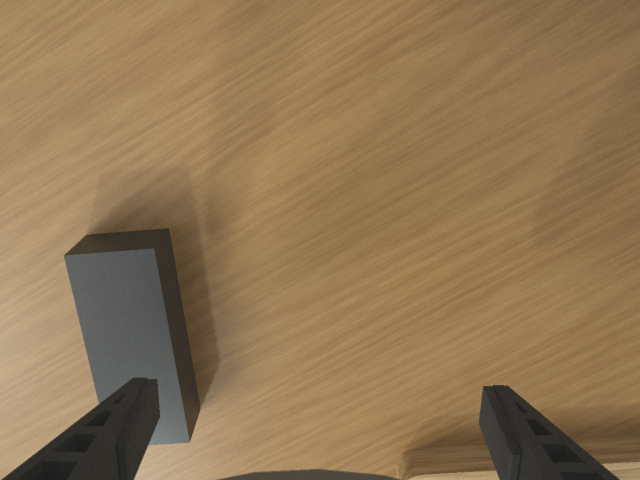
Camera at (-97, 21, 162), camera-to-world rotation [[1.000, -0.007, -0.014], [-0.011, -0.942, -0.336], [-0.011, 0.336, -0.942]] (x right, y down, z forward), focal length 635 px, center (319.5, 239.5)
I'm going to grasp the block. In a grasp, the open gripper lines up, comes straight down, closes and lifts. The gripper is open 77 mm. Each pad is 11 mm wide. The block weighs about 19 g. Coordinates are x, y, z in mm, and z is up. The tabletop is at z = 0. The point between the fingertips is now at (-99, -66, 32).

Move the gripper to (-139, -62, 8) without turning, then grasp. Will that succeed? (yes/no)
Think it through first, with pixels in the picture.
Open fingertips: (34, 335) and (314, 340)
Their height above the table: 8 mm
Way in: clear.
The fingers overlap it by 8 mm from their tips.
Width at the pads: 22 mm
Once gripped, the pads press on it head-on.
Weight: about 19 g
Center of mass: (138, 339), 1 mm horizontally from the middle of where it's gripped
The pads can hold that.
Answer: yes

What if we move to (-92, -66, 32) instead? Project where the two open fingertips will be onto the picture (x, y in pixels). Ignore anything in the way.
(190, 397) and (511, 403)

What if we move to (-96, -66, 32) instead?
(170, 397) and (491, 404)
